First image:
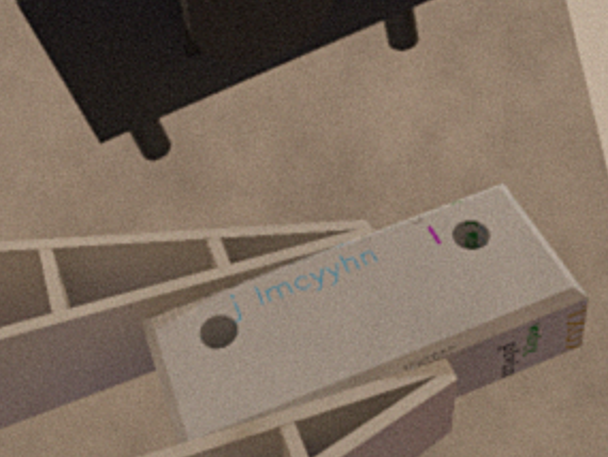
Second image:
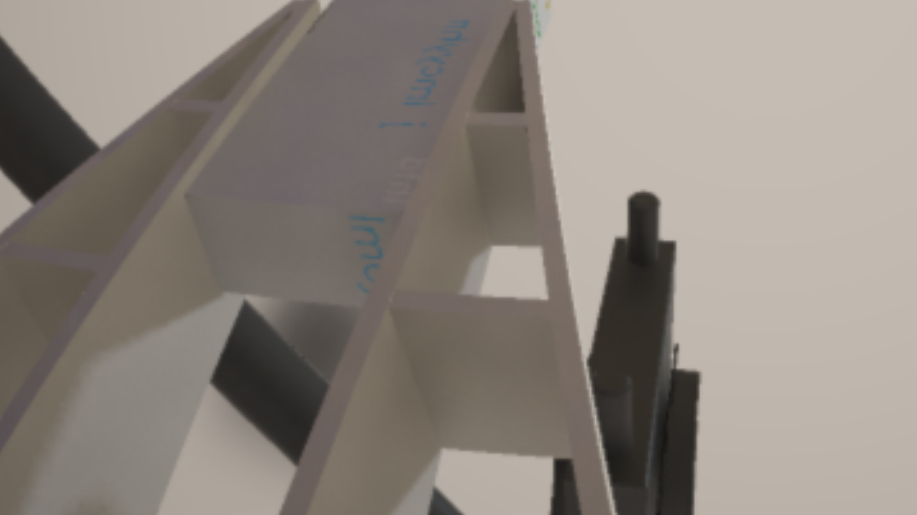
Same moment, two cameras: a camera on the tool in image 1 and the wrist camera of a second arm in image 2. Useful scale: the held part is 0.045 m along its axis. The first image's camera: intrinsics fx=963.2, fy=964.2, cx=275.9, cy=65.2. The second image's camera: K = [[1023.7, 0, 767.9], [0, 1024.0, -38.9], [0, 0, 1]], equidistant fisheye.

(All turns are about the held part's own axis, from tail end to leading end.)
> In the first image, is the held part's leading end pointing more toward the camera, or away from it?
away
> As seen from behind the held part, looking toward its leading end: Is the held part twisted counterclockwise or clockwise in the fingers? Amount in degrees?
0 degrees
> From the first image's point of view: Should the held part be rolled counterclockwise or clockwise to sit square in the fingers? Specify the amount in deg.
0 degrees
